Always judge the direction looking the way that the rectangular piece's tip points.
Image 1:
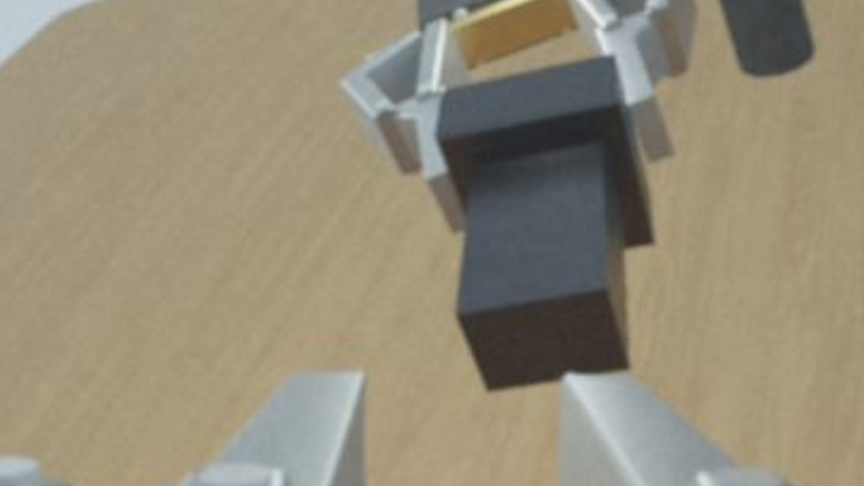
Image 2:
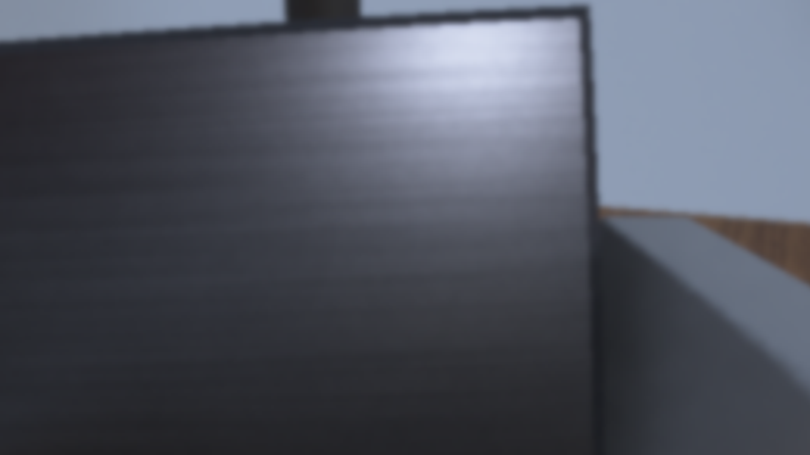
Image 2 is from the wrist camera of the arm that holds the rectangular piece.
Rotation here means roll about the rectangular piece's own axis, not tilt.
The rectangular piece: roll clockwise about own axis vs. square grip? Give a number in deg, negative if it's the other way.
-4
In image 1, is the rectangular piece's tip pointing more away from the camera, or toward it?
toward
